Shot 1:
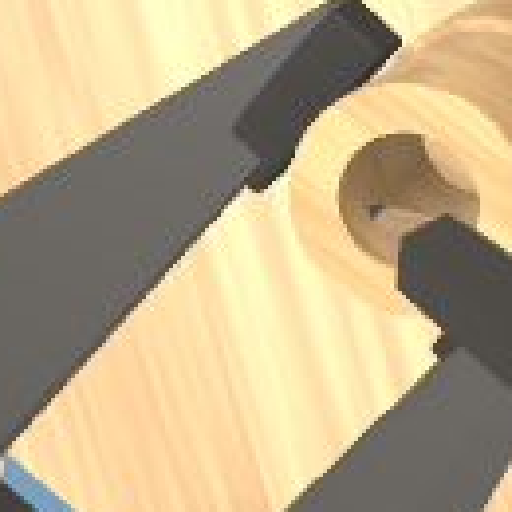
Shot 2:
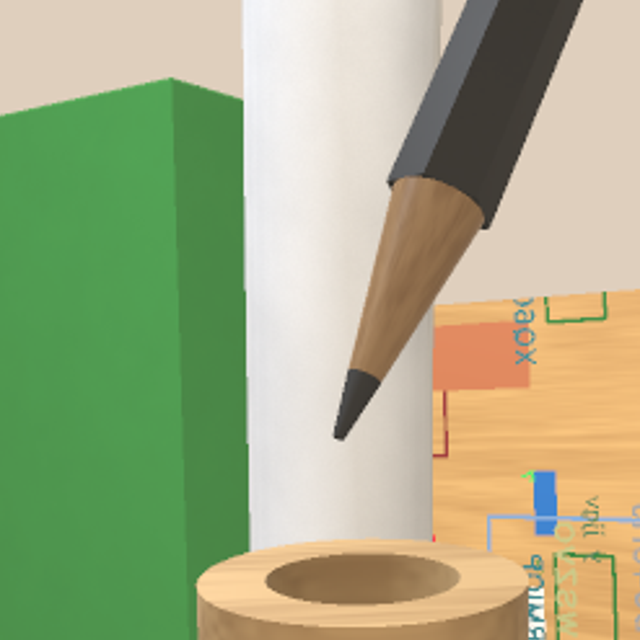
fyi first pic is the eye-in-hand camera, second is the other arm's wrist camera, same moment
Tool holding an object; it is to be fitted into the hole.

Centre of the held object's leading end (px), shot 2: (338, 438)

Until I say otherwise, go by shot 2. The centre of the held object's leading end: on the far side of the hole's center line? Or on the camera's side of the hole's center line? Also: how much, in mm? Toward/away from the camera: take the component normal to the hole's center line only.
Far side, 1 mm
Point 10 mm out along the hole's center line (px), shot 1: (381, 226)
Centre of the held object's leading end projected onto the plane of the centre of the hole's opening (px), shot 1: (404, 182)
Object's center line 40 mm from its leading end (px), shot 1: (505, 312)
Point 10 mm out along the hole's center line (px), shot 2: (360, 456)
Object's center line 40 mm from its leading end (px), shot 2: (505, 47)

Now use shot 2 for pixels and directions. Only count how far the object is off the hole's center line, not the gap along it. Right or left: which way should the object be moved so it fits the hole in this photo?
right

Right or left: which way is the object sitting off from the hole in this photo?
left
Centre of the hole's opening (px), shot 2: (362, 577)

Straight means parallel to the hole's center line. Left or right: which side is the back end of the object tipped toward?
Right

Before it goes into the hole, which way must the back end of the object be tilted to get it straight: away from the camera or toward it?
The back end must be tilted 25° toward the camera.

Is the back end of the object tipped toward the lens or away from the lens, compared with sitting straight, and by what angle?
Away from the lens, 25°
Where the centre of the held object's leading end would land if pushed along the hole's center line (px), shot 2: (340, 572)
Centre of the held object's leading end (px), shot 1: (373, 209)
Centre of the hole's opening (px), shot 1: (408, 202)

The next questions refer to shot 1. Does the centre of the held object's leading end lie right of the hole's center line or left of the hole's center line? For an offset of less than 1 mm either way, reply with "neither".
neither
